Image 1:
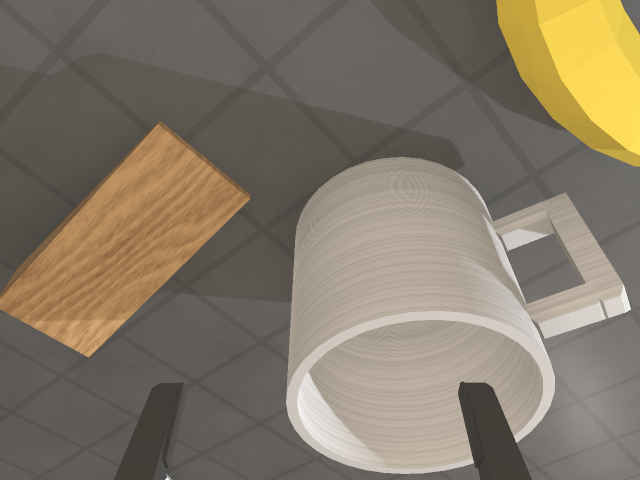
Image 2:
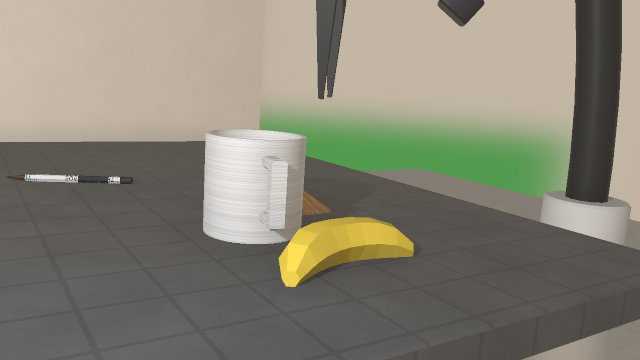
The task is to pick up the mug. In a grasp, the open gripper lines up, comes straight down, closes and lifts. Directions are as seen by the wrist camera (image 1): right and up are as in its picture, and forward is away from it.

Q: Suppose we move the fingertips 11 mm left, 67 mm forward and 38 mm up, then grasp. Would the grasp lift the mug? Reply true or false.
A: false

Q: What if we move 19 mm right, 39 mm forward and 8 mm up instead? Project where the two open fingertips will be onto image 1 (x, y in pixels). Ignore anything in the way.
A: (284, 321) and (489, 321)

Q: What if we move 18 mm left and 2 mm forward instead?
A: (105, 384) and (373, 384)
